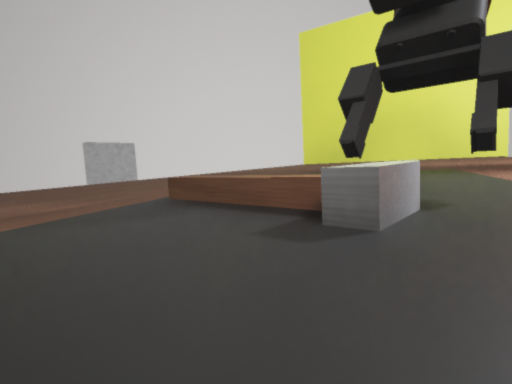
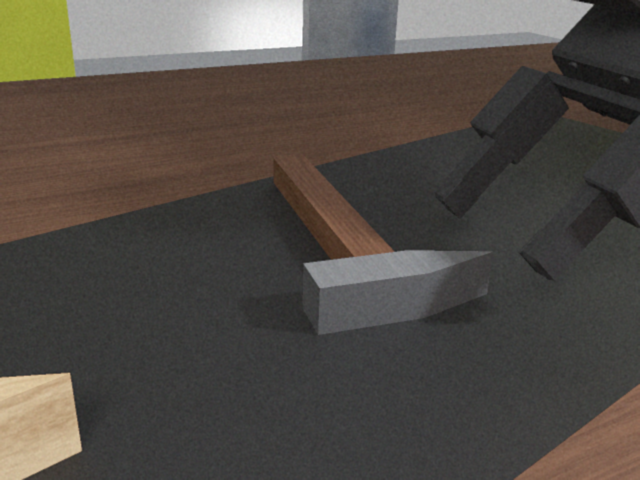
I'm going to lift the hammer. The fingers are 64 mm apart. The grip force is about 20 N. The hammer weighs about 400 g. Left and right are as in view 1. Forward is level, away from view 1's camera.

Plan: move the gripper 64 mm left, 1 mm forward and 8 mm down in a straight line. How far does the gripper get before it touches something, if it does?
About 31 mm
